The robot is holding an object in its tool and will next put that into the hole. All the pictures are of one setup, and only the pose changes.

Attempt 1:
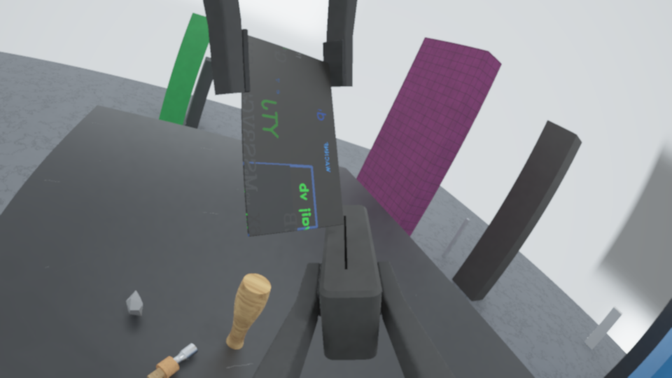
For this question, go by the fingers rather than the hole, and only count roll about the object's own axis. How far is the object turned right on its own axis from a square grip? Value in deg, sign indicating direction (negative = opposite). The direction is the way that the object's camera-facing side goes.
0

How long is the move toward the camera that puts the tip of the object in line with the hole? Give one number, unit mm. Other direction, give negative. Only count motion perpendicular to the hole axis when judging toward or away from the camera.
-10.6

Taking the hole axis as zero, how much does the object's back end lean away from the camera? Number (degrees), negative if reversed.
23

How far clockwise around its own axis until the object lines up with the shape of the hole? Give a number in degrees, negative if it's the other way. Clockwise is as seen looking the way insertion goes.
-41

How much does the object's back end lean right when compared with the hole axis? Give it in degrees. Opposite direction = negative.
-2

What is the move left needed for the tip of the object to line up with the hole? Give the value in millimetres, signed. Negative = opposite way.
-19.5

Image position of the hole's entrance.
(345, 238)

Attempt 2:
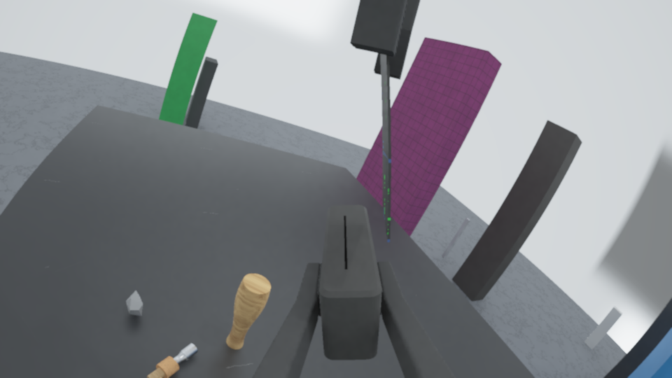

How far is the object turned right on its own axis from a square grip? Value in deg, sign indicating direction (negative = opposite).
7

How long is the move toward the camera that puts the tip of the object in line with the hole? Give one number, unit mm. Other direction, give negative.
-10.6

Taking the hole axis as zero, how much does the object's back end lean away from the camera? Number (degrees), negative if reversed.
8

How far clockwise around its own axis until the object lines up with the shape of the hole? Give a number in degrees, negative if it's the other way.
-5

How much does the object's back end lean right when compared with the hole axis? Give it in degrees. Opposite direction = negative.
-1

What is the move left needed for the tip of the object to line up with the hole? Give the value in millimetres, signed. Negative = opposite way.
18.0

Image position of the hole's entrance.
(345, 238)

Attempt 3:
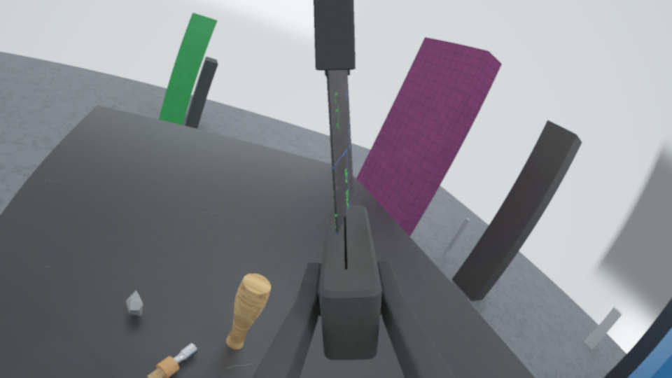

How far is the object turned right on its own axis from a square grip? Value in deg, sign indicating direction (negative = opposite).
-9

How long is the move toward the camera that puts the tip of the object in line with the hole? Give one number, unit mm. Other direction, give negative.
7.6

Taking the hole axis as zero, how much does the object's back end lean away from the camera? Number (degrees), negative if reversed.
1

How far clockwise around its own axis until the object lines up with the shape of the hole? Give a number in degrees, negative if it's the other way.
-9

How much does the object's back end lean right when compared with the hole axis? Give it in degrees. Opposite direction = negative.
-2

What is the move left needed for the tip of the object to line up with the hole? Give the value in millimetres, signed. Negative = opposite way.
0.6

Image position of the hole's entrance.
(345, 238)

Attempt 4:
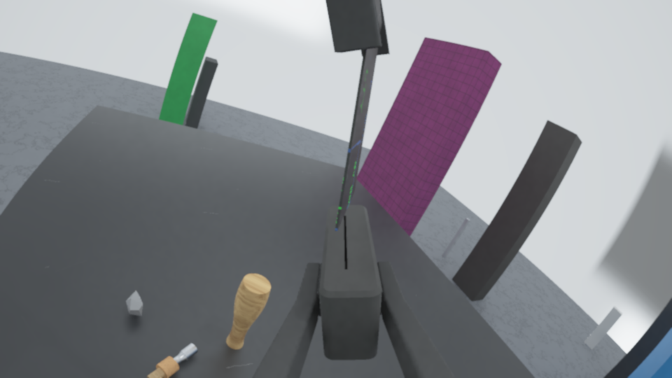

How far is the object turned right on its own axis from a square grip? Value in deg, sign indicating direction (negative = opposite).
1

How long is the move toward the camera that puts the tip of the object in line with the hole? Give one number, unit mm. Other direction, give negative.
-10.0

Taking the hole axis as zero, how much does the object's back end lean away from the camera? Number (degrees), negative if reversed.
4

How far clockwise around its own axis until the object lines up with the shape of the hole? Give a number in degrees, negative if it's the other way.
-9

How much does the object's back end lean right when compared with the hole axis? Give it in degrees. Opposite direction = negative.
10

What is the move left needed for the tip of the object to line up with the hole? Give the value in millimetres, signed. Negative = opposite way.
0.7

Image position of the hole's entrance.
(345, 238)

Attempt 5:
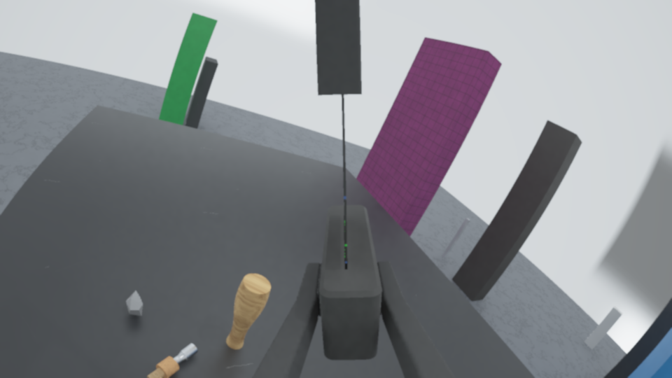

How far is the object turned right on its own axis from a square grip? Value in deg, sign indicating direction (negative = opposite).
0

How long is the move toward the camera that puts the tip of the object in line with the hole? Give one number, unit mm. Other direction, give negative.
0.0

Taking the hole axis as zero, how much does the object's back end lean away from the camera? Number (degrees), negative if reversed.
0

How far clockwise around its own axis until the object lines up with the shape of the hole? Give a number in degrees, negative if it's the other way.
0

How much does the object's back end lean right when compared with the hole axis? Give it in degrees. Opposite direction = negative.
0

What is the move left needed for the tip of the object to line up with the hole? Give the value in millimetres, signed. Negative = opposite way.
0.0

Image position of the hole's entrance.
(345, 238)

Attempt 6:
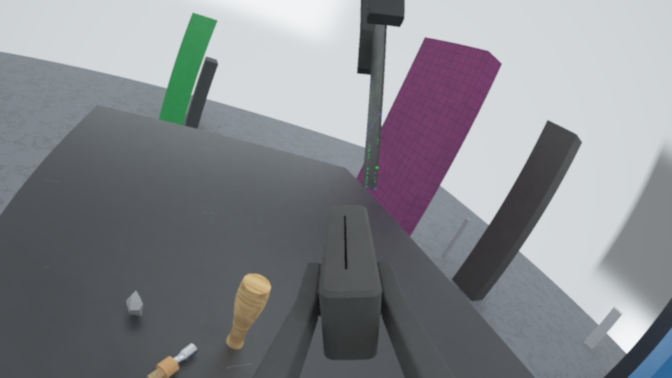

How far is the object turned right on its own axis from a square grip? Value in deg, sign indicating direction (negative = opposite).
0

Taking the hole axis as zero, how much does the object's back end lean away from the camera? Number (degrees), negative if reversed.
17

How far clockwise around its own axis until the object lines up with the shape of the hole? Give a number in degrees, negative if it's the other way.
0

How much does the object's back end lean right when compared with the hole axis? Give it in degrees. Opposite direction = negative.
5

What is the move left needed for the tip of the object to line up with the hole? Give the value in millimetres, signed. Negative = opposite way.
10.3

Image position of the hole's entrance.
(345, 238)

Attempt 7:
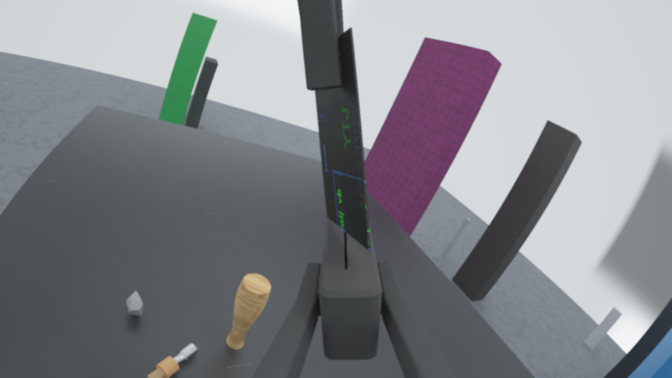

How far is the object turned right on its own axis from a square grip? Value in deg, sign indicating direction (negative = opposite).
26

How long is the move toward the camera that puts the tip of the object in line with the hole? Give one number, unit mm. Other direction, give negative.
0.0

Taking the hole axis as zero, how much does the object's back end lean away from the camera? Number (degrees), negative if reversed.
7

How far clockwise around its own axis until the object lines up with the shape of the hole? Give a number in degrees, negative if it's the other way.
21

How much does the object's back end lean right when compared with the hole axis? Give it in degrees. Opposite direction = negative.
-4

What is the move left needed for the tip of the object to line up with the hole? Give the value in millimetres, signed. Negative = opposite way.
0.0

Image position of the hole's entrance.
(345, 238)

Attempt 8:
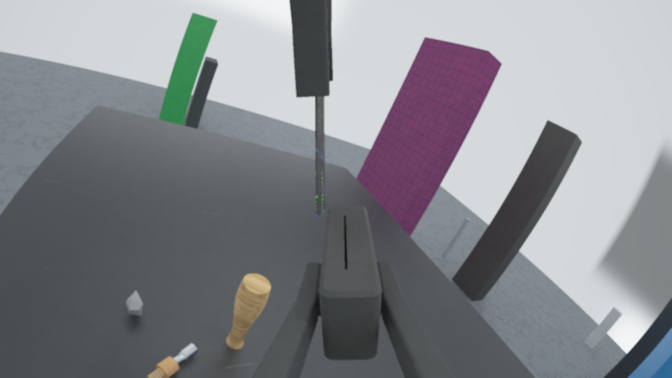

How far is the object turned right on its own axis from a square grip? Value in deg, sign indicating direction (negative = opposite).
0

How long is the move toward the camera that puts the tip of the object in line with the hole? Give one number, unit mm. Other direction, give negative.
11.8

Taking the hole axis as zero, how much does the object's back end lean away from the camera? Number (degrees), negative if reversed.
19

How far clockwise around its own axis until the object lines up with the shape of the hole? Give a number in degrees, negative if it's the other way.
0

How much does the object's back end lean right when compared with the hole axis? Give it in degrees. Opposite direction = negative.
1

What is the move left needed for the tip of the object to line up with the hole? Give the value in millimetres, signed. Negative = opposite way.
-11.3

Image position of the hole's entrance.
(345, 238)
